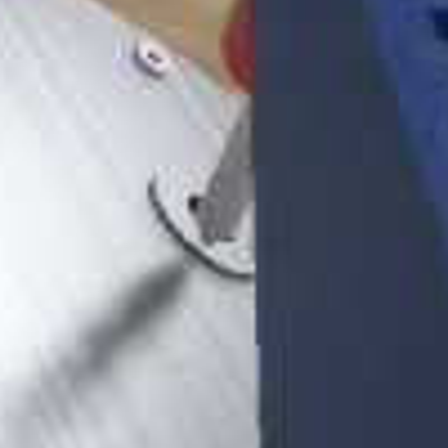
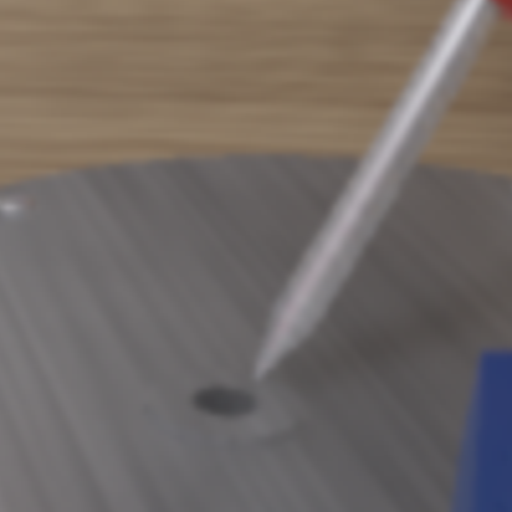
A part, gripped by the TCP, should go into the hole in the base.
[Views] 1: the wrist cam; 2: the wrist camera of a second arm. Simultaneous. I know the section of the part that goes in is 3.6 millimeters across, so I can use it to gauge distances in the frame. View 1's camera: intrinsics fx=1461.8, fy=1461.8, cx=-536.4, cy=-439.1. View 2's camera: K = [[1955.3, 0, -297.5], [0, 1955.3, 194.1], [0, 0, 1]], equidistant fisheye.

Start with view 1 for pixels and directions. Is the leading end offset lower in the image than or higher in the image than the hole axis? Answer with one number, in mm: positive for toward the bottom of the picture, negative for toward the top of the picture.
1
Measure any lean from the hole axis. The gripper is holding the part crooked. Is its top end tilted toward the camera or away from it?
toward
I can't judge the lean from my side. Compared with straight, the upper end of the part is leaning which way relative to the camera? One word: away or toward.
toward
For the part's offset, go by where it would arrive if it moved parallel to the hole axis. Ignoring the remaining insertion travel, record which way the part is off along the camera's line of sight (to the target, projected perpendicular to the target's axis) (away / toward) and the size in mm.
Toward, 5 mm
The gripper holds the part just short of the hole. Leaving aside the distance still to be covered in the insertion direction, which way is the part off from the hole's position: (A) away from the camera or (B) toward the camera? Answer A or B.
B
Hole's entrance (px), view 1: [210, 218]
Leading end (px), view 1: [204, 244]
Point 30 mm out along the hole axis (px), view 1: [413, 15]
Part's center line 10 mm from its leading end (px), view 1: [226, 198]
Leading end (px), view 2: [256, 377]
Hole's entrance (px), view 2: [225, 401]
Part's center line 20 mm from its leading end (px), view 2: [394, 152]
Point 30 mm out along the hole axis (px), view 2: [259, 5]
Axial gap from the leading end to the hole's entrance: 0 mm
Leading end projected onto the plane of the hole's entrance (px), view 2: [256, 380]
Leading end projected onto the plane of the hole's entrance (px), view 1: [203, 245]
